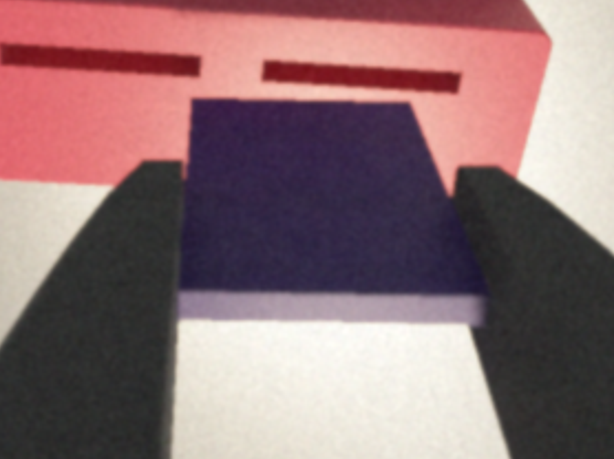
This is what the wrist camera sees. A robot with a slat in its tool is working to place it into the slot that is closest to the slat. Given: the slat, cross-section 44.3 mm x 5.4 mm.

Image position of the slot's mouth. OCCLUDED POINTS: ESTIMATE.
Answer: (361, 77)
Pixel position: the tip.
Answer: (299, 110)
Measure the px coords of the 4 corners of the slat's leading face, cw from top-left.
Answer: (190, 96), (410, 100), (407, 124), (190, 120)
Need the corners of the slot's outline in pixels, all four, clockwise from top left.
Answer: (262, 58), (463, 71), (458, 94), (260, 82)
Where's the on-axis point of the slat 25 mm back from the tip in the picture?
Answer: (309, 167)
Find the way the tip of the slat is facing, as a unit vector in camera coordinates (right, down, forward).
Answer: [0.00, -0.47, 0.88]
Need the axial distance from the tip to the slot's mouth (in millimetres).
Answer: 21 mm
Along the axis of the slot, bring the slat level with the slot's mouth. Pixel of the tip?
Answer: (293, 65)
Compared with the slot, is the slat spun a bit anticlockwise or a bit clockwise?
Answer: anticlockwise
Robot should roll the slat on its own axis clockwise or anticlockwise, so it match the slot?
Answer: clockwise
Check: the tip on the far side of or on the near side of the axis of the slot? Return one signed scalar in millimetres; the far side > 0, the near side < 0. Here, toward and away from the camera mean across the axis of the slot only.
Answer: -6
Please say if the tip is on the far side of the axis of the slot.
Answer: No
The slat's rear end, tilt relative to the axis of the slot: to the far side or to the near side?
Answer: Near side
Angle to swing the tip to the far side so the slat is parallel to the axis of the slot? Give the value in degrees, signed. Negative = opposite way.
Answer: -3
